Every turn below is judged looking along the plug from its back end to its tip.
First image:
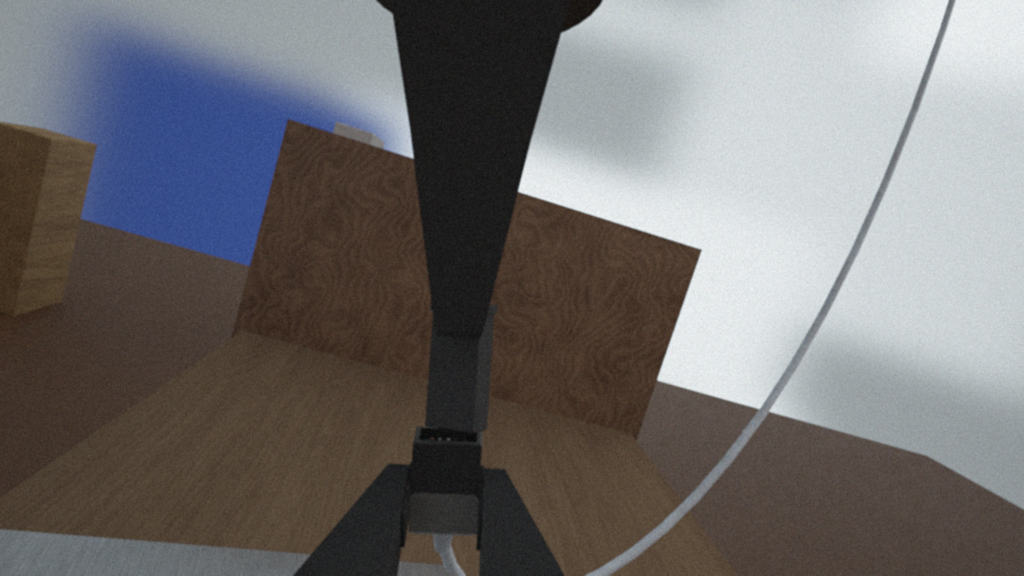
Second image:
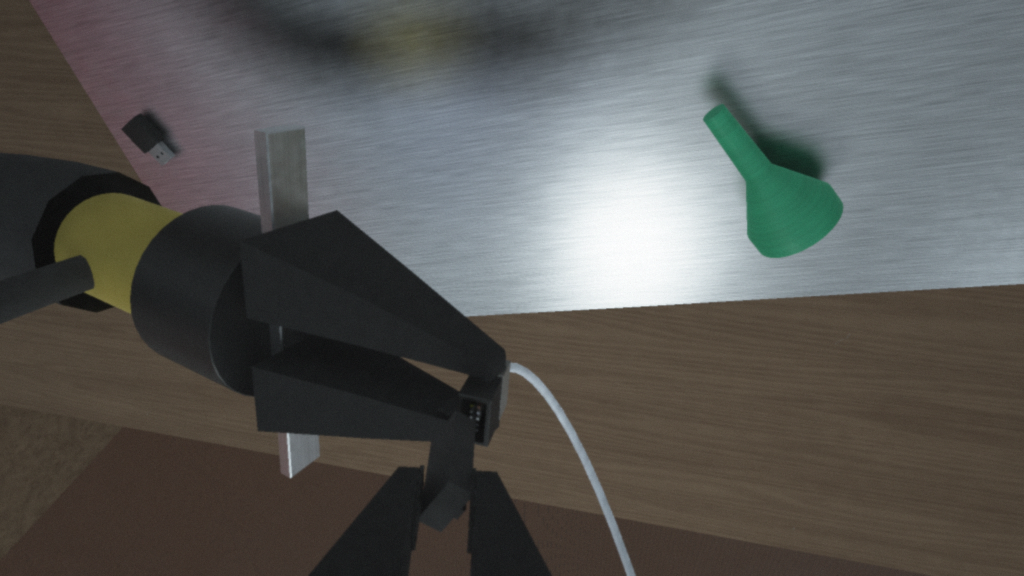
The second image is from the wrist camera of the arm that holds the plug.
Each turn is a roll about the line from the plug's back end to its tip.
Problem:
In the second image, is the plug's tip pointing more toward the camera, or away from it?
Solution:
Away
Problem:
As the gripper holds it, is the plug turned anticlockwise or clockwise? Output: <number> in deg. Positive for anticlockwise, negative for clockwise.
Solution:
-30
